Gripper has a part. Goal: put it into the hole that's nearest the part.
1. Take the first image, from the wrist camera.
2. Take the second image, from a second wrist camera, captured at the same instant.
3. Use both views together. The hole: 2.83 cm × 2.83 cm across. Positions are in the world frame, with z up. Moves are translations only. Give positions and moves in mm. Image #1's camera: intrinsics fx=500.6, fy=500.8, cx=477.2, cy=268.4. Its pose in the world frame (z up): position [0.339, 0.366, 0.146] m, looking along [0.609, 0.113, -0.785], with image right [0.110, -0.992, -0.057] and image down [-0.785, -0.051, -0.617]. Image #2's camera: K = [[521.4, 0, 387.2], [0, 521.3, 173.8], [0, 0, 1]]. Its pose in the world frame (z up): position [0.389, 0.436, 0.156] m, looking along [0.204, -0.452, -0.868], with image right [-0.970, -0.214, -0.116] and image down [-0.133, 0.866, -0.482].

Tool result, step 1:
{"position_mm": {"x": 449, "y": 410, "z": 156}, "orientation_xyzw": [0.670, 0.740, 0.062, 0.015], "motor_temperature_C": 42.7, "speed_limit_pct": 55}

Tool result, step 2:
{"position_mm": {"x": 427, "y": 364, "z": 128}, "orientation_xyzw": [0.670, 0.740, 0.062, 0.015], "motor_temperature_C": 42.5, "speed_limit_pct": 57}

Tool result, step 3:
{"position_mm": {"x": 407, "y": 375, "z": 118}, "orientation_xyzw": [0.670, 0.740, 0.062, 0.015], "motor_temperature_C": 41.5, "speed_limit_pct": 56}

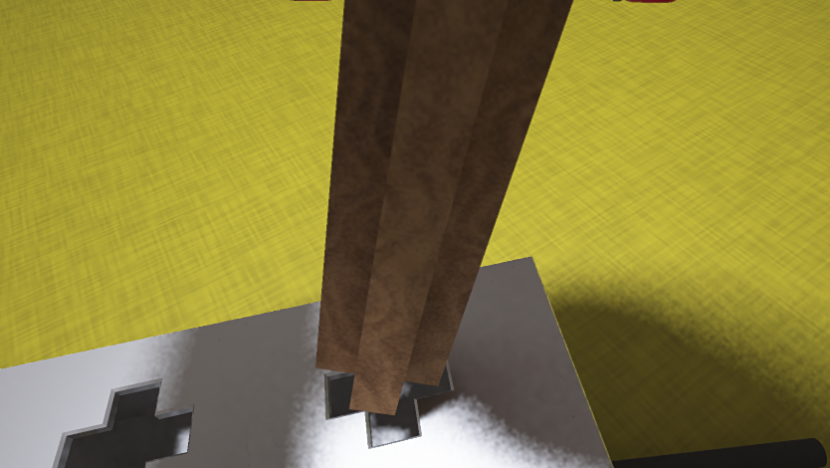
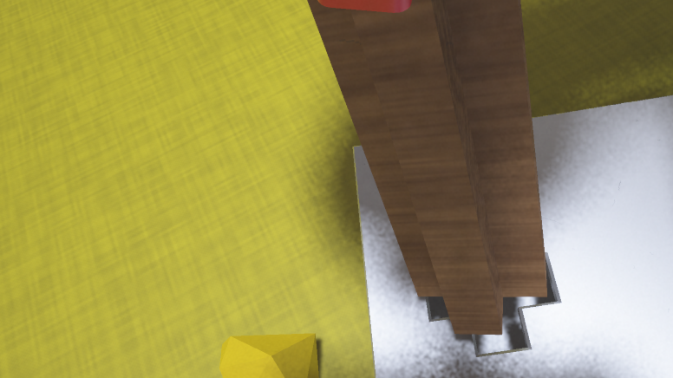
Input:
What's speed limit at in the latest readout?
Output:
56%
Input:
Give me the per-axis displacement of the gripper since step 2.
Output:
{"x": -20, "y": 11, "z": -10}
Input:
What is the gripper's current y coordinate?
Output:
375
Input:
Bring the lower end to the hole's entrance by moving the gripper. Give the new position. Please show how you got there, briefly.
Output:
Now at {"x": 407, "y": 375, "z": 118}
Move by {"x": -2, "y": -1, "z": -7}
x: 407 - 2 = 405
y: 375 - 1 = 374
z: 118 - 7 = 111
=> {"x": 405, "y": 374, "z": 111}
